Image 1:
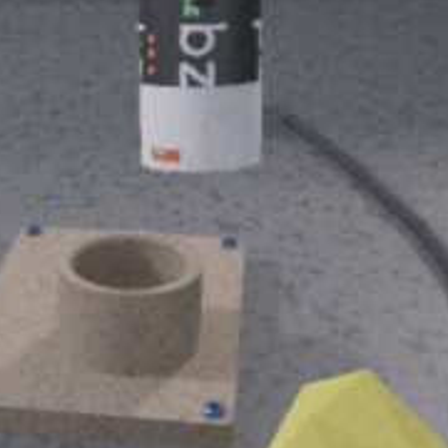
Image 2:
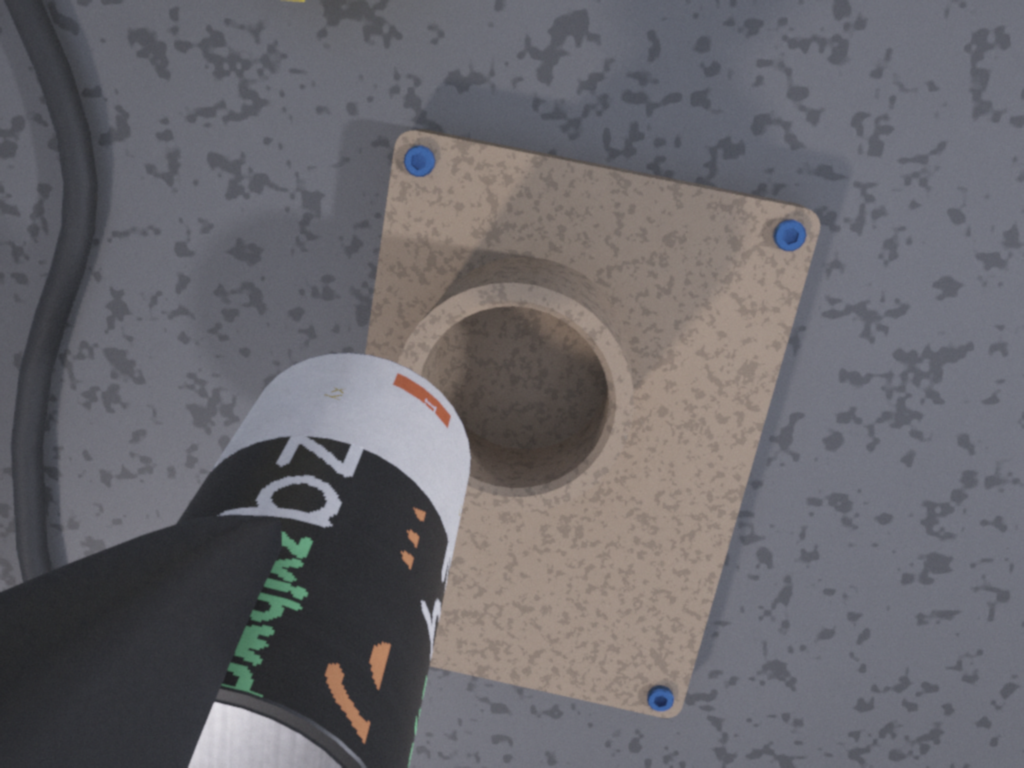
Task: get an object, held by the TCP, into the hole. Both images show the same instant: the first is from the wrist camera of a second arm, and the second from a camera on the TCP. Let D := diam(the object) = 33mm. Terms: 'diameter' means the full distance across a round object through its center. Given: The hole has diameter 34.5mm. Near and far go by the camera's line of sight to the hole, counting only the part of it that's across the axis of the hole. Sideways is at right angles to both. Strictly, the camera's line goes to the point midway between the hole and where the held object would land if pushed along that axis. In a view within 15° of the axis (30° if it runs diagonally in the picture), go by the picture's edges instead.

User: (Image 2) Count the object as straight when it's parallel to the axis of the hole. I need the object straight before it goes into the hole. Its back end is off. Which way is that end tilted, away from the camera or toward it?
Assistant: Away from the camera.
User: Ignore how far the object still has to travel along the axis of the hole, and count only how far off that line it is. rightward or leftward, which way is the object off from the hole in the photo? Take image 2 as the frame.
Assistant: leftward
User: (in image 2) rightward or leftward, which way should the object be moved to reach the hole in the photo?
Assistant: rightward
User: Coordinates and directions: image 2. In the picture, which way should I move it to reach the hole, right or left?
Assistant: right
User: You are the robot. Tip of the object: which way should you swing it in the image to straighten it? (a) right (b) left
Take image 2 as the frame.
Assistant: a
